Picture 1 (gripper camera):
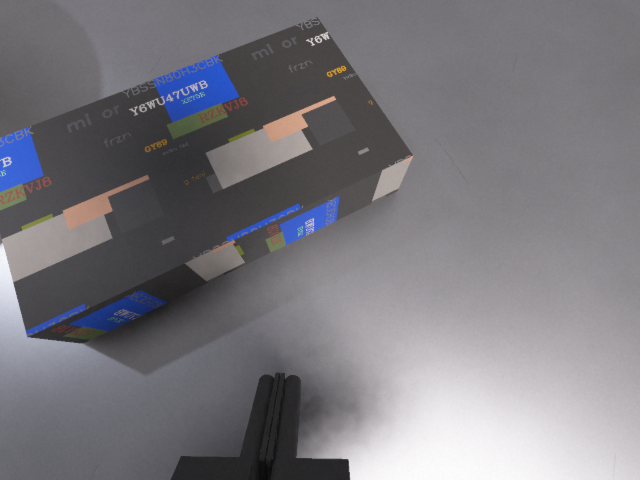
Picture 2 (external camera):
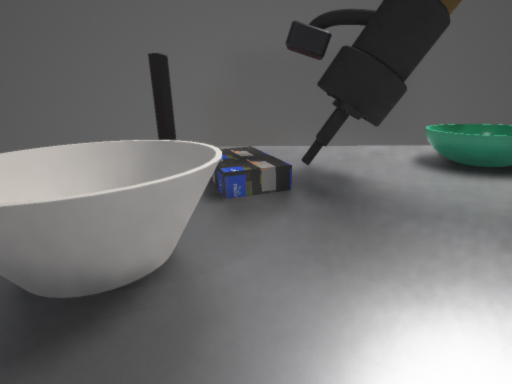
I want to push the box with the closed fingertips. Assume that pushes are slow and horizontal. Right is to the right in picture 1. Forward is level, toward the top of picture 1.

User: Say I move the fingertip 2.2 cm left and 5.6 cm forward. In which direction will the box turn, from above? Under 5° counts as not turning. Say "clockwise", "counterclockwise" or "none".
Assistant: none

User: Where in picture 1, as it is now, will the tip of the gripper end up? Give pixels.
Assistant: (219, 206)

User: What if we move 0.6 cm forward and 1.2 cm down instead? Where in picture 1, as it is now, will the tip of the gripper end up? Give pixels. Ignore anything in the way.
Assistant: (284, 367)
